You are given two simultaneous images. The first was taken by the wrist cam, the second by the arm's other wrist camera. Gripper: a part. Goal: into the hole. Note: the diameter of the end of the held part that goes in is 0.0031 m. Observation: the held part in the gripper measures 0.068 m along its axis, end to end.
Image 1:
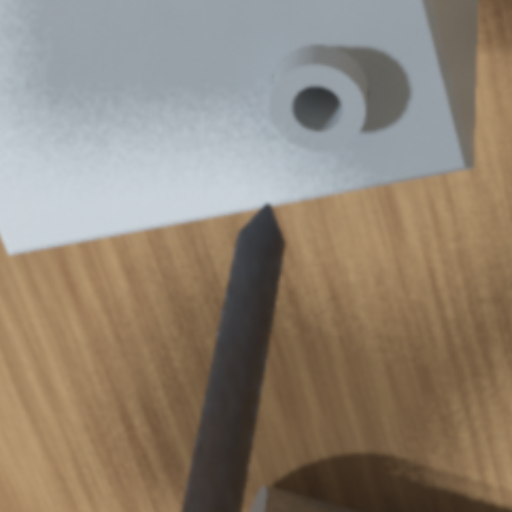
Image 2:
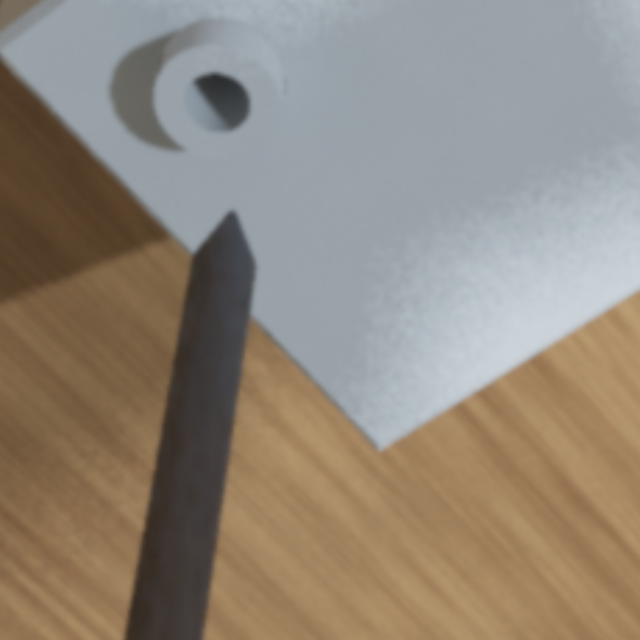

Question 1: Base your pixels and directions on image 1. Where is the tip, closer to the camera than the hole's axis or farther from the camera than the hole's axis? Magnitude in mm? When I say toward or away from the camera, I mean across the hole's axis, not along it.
0 mm

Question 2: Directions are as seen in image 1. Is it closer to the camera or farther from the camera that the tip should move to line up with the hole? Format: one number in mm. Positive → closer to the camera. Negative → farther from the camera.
0

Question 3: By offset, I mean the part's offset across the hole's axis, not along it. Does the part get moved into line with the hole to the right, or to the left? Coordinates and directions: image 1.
right

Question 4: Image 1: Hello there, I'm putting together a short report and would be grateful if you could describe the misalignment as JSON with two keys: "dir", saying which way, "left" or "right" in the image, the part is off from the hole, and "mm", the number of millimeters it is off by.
{"dir": "left", "mm": 2}
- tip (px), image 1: (267, 205)
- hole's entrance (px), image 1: (317, 108)
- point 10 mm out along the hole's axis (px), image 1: (306, 182)
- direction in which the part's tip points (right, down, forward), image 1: [0.00, -0.64, 0.77]
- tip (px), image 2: (232, 214)
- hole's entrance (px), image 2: (217, 102)
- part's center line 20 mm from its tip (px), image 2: (192, 459)
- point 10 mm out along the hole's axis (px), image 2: (198, 200)
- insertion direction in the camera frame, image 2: [0.00, -0.66, 0.75]
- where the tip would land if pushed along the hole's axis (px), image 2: (254, 86)
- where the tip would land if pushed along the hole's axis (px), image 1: (284, 109)

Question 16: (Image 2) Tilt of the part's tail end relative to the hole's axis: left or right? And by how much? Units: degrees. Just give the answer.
0.5° right

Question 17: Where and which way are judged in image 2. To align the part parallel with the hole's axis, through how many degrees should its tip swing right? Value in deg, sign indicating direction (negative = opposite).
0.5
